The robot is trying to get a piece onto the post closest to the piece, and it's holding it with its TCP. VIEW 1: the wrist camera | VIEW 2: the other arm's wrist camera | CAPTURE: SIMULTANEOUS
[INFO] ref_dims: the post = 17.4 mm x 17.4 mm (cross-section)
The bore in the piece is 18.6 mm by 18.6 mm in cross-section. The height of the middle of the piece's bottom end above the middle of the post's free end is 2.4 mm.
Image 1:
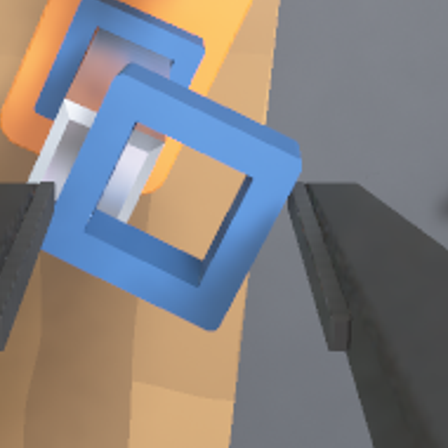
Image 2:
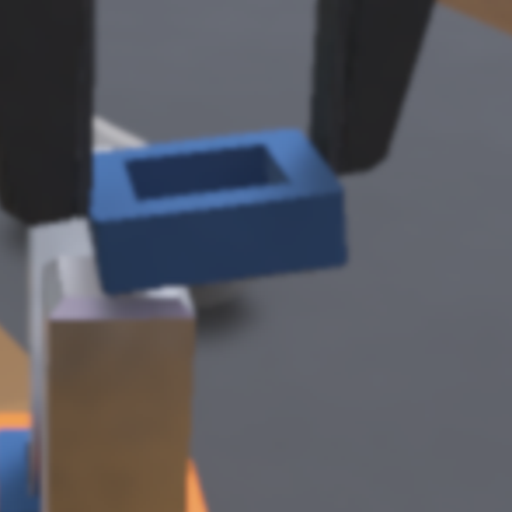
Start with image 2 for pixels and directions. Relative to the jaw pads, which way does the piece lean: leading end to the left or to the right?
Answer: right
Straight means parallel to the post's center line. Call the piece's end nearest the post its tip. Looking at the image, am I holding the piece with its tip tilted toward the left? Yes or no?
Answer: No
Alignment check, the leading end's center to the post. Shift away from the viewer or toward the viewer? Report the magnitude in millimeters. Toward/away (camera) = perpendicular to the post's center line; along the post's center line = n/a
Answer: 6.2 mm toward
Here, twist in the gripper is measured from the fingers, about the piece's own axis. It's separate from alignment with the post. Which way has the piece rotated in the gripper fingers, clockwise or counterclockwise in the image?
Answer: Clockwise
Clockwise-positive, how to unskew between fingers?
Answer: -25.2°
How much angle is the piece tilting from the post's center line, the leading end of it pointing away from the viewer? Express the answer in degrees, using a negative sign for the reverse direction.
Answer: -0.9
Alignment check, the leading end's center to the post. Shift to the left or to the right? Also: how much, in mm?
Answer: 11.5 mm left
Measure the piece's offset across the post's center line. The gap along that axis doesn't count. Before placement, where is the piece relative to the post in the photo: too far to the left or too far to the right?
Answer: It's too far to the right.
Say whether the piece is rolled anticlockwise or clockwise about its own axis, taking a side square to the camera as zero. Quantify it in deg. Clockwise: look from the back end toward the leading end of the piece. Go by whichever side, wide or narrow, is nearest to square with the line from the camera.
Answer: 6.4 degrees anticlockwise
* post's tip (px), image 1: (92, 172)
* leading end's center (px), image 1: (174, 183)
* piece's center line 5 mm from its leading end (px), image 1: (170, 195)
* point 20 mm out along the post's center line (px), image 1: (75, 231)
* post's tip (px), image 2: (116, 275)
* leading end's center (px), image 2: (209, 242)
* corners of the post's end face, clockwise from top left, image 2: (58, 256), (164, 255), (177, 295), (64, 297)
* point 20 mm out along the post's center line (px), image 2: (119, 116)
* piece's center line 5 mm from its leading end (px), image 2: (206, 204)
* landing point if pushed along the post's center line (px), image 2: (209, 260)
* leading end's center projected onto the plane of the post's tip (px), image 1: (174, 177)
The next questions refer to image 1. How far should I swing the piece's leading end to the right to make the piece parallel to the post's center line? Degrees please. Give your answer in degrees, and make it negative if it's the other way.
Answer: -6.1
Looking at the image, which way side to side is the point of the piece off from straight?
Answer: Right
